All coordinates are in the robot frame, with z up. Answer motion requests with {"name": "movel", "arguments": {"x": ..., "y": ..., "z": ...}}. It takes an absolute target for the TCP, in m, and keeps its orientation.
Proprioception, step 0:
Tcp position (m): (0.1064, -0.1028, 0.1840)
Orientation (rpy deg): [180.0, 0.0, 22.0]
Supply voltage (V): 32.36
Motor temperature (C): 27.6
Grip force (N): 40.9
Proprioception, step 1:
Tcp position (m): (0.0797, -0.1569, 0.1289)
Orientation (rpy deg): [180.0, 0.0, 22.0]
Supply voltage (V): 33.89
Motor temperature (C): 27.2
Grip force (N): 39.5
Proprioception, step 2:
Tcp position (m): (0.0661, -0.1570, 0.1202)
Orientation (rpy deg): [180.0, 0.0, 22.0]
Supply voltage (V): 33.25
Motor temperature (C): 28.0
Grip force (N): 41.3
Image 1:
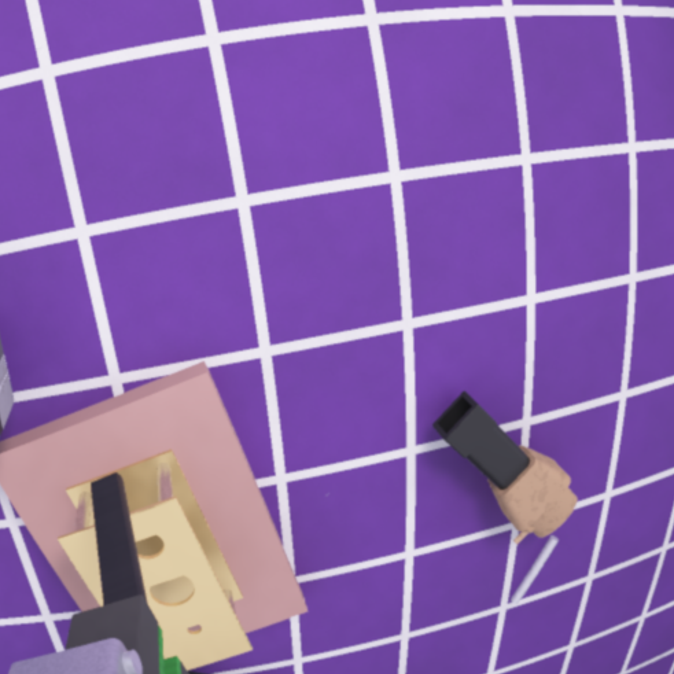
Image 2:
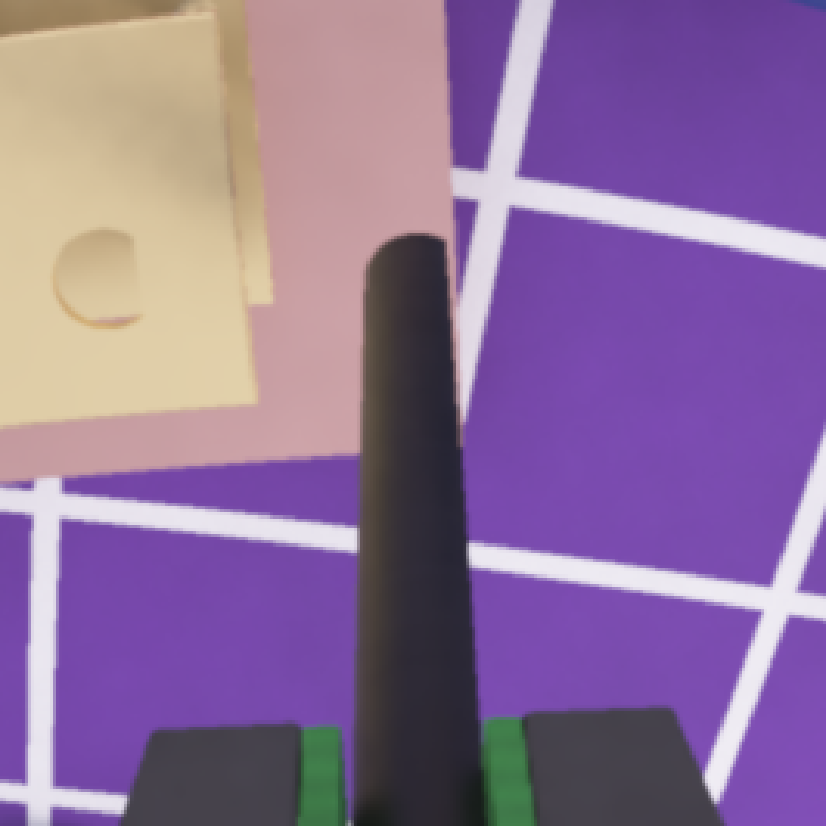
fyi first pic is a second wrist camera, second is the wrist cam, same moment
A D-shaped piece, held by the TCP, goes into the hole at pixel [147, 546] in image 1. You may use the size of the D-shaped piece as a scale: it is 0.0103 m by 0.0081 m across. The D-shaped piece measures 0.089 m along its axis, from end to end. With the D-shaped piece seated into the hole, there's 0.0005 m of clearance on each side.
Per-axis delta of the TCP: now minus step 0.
(-0.0403, -0.0542, -0.0638)

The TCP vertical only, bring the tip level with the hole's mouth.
{"name": "movel", "arguments": {"x": 0.0661, "y": -0.1570, "z": 0.1133}}
